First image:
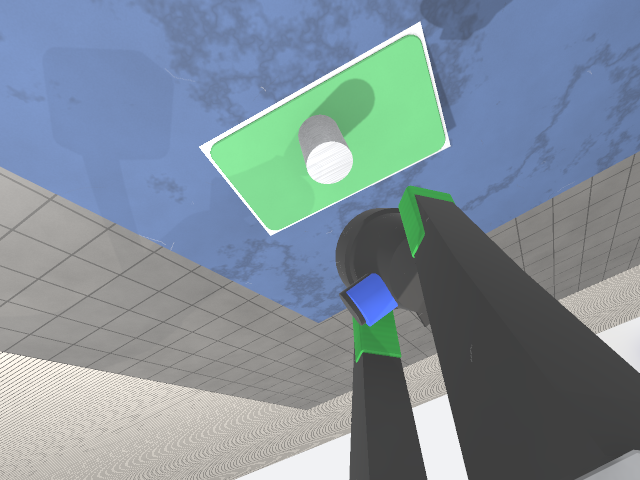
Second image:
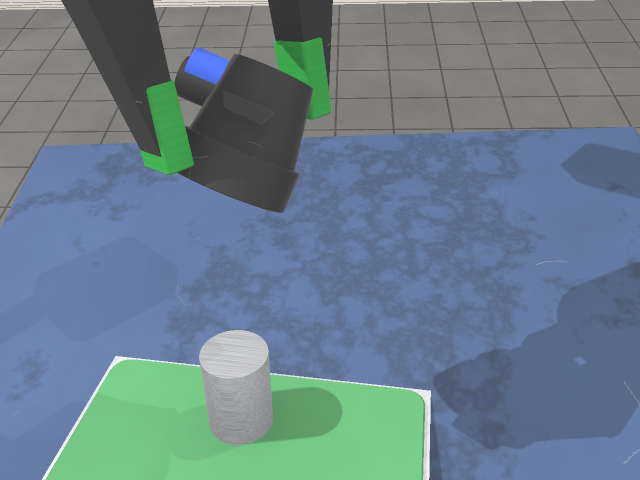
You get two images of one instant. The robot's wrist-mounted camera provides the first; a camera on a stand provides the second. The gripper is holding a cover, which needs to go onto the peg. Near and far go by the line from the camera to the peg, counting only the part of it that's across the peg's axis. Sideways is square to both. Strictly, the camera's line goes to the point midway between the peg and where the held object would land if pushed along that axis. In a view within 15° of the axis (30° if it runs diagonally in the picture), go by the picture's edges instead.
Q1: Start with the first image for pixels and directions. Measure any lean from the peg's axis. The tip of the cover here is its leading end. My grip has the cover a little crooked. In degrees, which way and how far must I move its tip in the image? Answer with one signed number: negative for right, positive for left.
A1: -17°
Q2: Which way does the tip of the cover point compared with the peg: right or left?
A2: Left
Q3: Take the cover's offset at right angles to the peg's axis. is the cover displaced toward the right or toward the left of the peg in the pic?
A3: toward the right
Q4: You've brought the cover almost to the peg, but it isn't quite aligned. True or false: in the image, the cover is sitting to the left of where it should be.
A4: False
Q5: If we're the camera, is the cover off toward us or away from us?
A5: away from us
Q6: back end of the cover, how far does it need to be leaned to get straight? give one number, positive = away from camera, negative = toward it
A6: +31°
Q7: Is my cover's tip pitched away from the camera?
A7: Yes.
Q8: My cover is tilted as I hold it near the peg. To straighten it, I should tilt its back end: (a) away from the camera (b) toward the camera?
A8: a
